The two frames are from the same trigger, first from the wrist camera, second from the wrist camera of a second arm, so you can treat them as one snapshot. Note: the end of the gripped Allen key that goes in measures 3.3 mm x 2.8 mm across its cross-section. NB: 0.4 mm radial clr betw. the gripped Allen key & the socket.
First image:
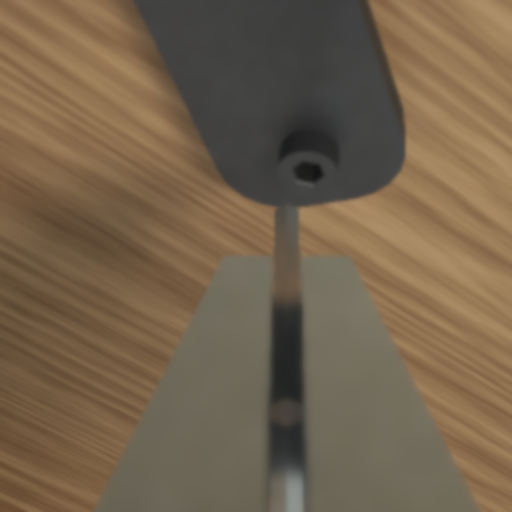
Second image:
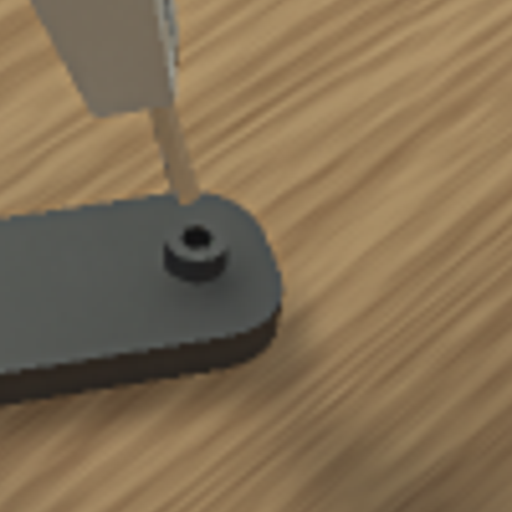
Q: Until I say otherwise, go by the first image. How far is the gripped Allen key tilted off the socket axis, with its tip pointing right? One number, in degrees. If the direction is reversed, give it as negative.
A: -4
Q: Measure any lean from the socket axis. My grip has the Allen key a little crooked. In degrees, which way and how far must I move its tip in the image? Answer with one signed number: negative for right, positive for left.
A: -4°
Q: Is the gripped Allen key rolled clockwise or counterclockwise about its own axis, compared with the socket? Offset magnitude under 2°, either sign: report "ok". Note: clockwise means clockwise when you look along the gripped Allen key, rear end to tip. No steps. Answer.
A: clockwise
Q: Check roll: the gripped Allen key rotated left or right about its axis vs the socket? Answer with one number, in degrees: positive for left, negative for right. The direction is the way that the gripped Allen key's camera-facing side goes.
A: -17
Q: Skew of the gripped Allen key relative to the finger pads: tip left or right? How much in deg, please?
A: 0°
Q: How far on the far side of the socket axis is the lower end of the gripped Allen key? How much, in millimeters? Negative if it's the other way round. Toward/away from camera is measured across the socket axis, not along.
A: -1
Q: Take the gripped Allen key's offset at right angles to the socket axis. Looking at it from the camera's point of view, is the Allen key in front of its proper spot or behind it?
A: front
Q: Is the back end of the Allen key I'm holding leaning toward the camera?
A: Yes.
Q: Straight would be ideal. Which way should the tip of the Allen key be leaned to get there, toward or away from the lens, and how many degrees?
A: Toward the lens, 17°
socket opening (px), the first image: (307, 173)
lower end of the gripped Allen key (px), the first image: (286, 214)
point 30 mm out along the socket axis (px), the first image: (287, 389)
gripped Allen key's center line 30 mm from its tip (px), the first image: (286, 399)
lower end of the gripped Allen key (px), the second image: (187, 197)
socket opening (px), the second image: (196, 237)
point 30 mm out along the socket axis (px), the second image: (211, 46)
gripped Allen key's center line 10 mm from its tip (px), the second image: (168, 130)
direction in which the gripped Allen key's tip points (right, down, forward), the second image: [0.26, 0.73, 0.63]
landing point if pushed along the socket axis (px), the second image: (183, 248)
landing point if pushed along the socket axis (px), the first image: (292, 164)
